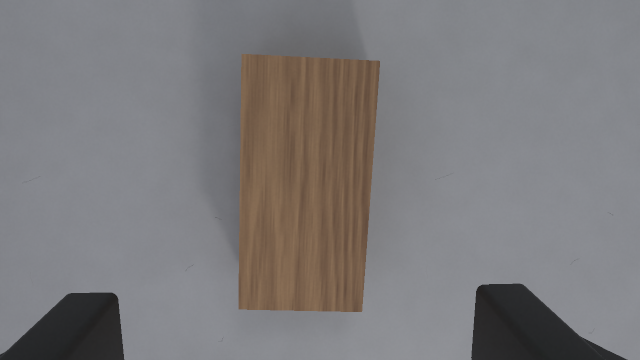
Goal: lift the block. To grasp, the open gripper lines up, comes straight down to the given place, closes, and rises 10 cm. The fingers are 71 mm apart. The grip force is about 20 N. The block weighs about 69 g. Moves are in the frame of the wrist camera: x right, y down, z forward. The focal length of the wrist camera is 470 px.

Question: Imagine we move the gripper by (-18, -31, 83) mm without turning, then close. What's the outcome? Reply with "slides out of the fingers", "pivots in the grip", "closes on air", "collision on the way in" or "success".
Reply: collision on the way in
